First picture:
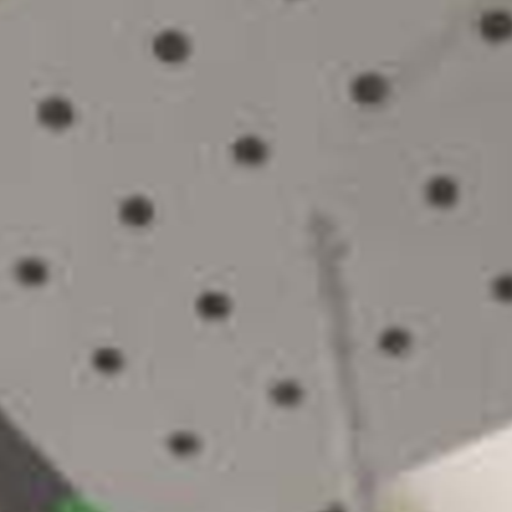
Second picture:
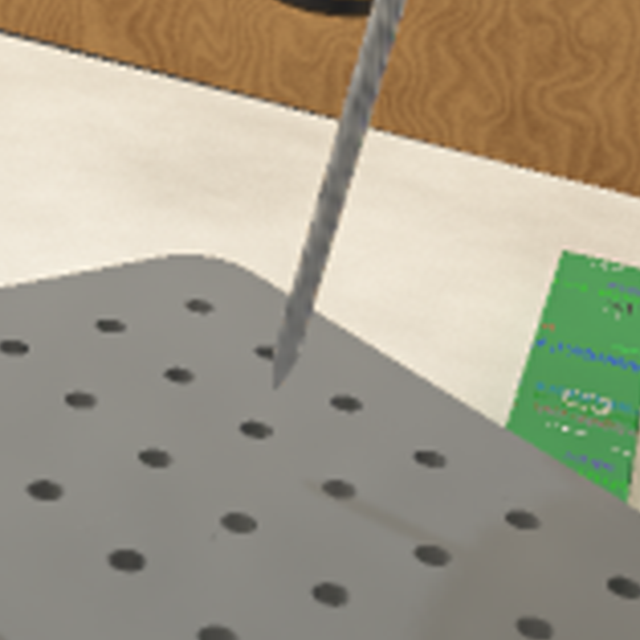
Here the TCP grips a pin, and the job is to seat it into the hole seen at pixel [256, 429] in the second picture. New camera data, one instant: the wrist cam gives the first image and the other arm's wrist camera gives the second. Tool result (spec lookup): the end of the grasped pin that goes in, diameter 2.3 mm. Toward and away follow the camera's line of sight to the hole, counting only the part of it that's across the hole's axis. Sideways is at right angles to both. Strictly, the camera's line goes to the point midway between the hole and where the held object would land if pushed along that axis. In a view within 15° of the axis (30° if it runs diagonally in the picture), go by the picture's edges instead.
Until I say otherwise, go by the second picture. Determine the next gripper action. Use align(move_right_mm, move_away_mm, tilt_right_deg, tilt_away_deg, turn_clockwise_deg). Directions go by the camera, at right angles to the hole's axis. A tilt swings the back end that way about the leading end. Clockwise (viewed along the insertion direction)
align(-1.2, 6.4, -6, 7, 0)
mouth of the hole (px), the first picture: (250, 151)
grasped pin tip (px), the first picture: (318, 208)
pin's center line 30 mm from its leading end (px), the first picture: (349, 428)
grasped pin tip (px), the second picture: (275, 388)
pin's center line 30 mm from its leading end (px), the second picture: (366, 80)
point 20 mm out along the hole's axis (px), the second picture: (287, 233)
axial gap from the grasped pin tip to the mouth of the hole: 7.9 mm
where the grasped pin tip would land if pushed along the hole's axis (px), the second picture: (263, 464)
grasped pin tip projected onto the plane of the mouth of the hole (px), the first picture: (325, 155)

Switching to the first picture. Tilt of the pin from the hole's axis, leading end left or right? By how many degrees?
left, 8°

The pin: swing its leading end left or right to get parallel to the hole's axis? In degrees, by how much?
right, 8°
